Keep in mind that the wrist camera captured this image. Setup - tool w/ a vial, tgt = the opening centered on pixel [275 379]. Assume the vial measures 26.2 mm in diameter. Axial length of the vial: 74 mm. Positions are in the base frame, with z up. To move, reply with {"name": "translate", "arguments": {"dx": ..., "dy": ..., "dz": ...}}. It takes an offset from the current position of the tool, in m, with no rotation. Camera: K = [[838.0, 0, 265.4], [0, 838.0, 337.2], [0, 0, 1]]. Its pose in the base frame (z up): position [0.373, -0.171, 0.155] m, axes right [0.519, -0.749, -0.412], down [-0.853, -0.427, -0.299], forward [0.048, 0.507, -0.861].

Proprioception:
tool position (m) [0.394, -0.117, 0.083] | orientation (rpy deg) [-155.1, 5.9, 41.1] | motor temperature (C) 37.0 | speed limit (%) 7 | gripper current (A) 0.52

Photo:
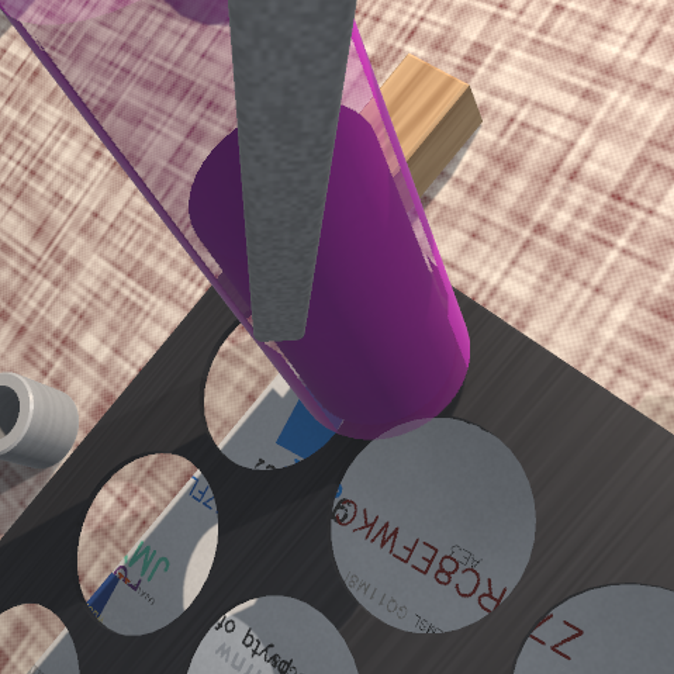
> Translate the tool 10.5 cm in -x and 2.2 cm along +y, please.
{"name": "translate", "arguments": {"dx": -0.105, "dy": 0.022, "dz": 0.000}}

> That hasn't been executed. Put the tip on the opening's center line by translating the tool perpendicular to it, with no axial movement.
{"name": "translate", "arguments": {"dx": -0.010, "dy": 0.016, "dz": -0.002}}
